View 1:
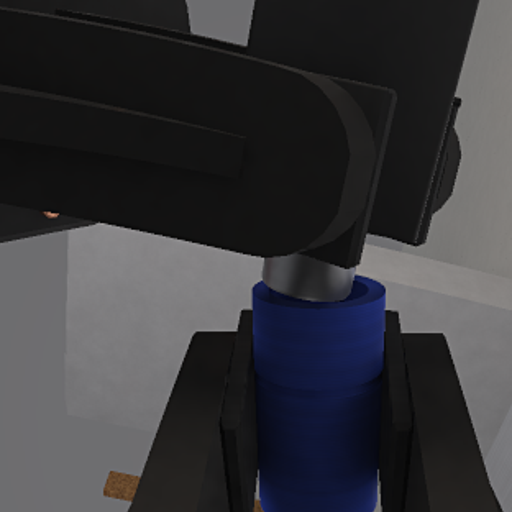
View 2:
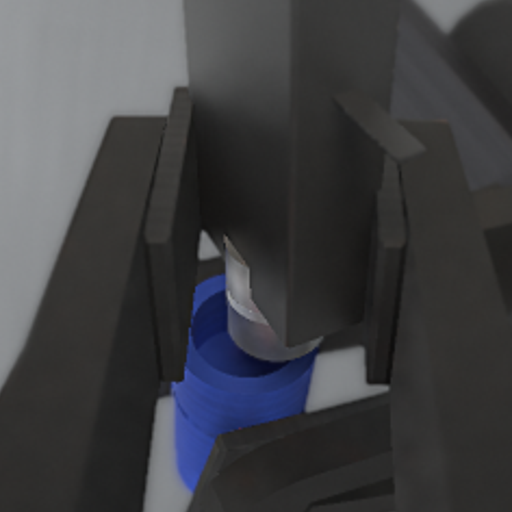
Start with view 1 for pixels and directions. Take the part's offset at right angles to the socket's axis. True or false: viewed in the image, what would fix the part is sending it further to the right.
True
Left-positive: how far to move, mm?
-1 mm
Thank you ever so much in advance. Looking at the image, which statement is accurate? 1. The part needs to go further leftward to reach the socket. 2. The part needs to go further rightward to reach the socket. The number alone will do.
2
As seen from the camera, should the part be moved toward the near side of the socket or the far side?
far
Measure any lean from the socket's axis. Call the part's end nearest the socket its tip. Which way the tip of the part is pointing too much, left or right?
It points too much to the left.
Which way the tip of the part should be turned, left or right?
It should be turned to the right.
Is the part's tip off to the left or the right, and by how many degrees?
The left, 11°
